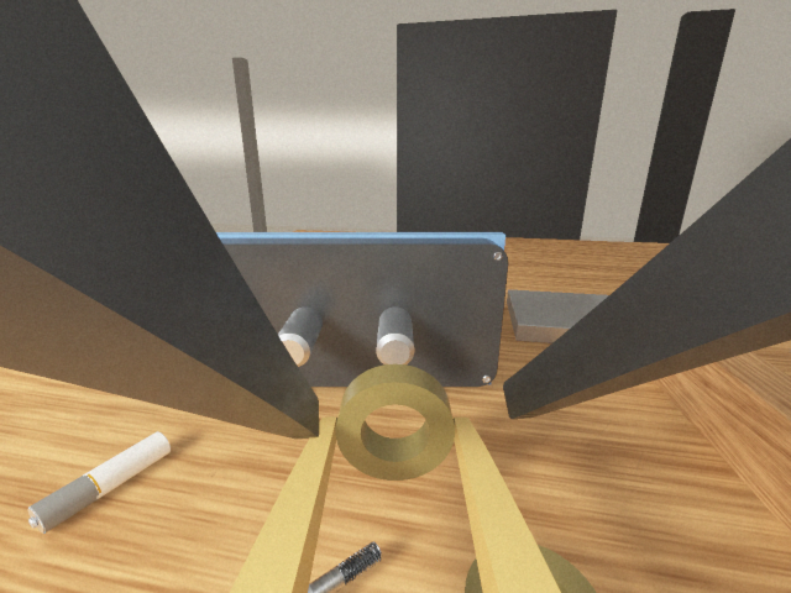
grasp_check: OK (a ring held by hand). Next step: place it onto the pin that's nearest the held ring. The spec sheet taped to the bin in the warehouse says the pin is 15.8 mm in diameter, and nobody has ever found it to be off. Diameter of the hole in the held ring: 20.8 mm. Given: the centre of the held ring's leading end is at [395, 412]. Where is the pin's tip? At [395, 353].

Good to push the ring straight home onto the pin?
Not yet. Move the ring 3.2 mm toward the camera. Then guide it straight on.

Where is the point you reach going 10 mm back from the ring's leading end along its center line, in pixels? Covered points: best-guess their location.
[395, 432]

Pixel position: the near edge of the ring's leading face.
[395, 363]

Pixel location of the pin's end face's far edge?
[395, 365]

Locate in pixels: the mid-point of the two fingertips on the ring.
[395, 423]

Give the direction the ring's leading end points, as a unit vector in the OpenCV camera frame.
[0.00, -0.34, 0.94]

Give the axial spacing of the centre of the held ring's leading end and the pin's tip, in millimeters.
34.7 mm

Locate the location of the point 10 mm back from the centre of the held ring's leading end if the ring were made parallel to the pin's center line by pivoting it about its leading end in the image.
[395, 432]

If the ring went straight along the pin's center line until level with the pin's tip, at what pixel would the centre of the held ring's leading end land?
[395, 359]
